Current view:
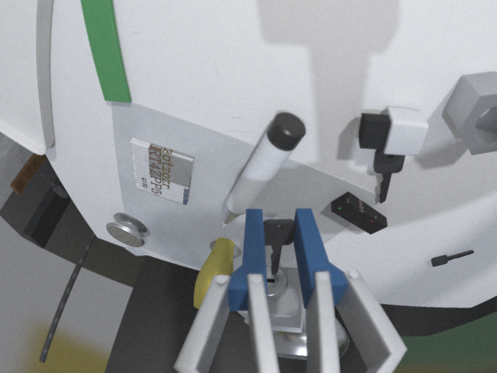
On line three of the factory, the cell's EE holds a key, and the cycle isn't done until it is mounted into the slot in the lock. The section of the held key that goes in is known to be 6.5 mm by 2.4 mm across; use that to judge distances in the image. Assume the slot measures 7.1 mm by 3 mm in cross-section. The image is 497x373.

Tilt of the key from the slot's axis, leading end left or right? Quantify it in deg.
17° left

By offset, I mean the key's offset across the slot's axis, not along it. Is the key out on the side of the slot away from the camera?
Yes

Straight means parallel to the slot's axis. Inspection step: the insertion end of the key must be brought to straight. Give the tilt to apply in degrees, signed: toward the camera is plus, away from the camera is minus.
-7°

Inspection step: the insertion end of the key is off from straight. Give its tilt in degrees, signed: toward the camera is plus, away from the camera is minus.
7°

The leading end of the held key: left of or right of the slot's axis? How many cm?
0.4 cm right

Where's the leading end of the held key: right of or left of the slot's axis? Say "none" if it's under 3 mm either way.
Right

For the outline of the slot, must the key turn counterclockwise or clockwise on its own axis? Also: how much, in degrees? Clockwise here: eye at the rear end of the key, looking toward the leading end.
Can't tell exactly from this view: somewhere between 38° clockwise and 9° clockwise. I'd look again from closer, or from another side.
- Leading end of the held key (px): [272, 273]
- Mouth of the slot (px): [269, 280]
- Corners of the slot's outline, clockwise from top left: [265, 278], [275, 279], [274, 282], [264, 282]
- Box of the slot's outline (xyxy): [264, 278, 275, 282]
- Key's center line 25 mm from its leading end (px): [275, 251]
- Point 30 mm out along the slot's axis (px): [262, 263]
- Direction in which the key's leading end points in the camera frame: [0.00, 0.81, 0.59]
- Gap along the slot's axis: 0.2 cm
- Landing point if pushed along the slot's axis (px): [273, 274]
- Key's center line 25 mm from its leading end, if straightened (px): [266, 258]
